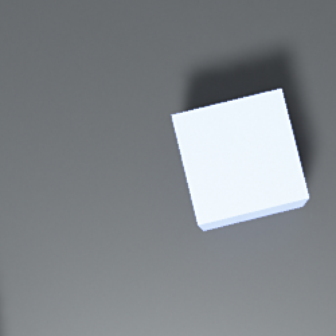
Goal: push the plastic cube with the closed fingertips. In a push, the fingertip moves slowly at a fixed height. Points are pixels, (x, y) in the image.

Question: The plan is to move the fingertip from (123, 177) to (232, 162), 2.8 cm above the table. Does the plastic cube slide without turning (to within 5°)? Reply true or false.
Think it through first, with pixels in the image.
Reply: In the image, it goes mostly right.
The center of mass is at (240, 163).
The push's line passes through the center of mass.
Pushing right, through the center of mass, slides it with almost no turn.
Answer: true
